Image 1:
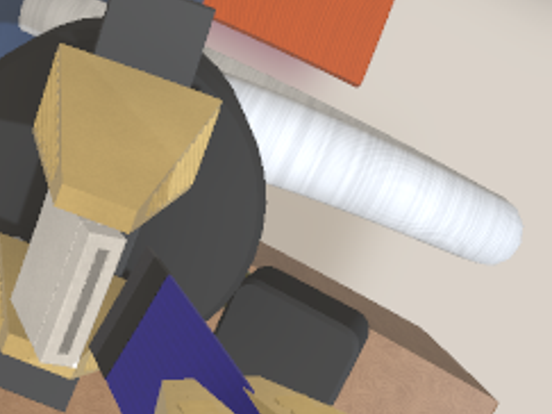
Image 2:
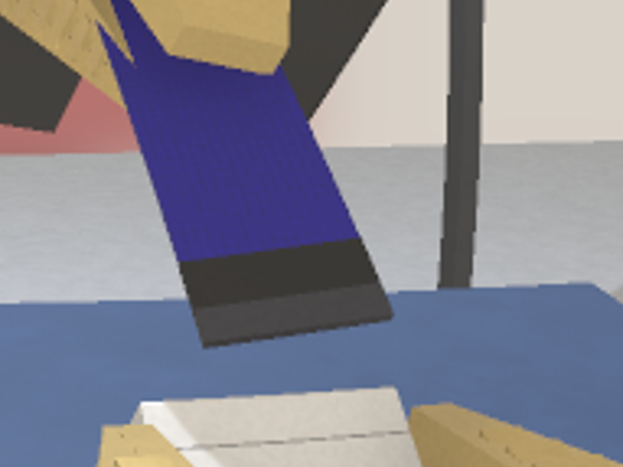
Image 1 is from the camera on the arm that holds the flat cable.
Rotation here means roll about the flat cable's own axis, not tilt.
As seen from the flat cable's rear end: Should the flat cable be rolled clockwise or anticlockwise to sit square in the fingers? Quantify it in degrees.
Anticlockwise, 21 deg
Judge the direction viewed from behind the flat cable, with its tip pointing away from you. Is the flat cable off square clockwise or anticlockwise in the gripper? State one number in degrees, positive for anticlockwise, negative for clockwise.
-21
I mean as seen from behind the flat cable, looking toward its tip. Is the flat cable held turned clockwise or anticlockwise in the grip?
Clockwise
